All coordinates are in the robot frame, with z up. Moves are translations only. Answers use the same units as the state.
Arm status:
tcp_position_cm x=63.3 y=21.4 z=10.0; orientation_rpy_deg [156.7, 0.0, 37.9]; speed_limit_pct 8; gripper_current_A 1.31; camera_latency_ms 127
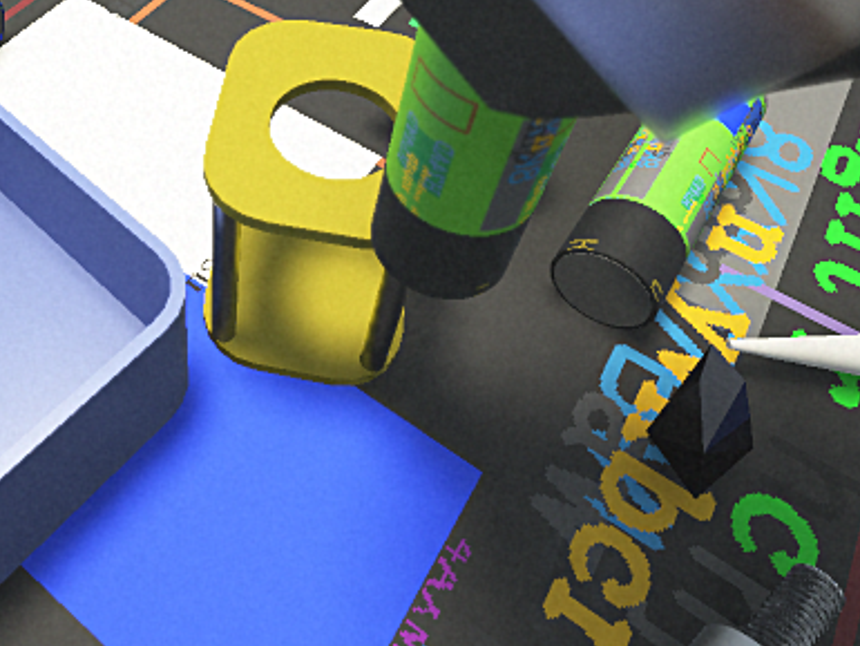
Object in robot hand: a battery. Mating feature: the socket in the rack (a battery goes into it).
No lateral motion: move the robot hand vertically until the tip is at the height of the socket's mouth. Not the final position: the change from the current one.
x=0.0 y=0.0 z=0.0

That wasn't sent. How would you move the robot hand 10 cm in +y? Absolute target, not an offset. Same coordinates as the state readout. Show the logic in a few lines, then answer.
Now at x=63.3 y=21.4 z=10.0
Move by x=0.0 y=10.0 z=0.0
x: 63.3 + 0.0 = 63.3
y: 21.4 + 10.0 = 31.4
z: 10.0 + 0.0 = 10.0
Answer: x=63.3 y=31.4 z=10.0
